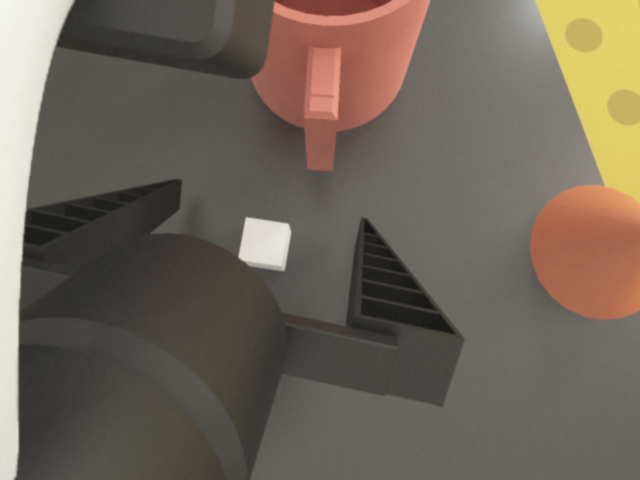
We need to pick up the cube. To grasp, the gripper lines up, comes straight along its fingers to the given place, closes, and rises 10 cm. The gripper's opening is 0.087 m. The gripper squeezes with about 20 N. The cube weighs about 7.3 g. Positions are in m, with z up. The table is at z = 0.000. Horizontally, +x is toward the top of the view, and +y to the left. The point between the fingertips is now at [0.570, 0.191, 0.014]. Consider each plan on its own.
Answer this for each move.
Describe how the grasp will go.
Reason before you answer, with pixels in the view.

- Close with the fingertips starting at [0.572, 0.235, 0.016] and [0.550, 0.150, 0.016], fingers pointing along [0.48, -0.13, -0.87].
Open fingertips: [175, 208] and [353, 254]
Their height above the table: 0.016 m
Way in: clear.
The fingers overlap it by 0.009 m from their tips.
Width at the pads: 0.020 m
Once gripped, the pads press on it head-on.
Weight: about 7.3 g
Center of mass: [265, 245]
The pads can hold that.
Answer: It's held firmly, and lifts cleanly.

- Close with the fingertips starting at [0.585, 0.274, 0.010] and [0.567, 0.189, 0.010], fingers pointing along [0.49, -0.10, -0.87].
Open fingertips: [99, 184] and [272, 220]
Their height above the table: 0.010 m
Way in: a finger hits the cube at [263, 244].
Answer: A finger hits the cube on the way in.

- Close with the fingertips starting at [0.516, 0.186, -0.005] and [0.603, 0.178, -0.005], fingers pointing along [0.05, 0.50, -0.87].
Open fingertips: [280, 327] and [298, 160]
Their height above the table: -0.005 m
Way in: a finger hits the mug at [330, 141].
Answer: A finger hits the mug on the way in.
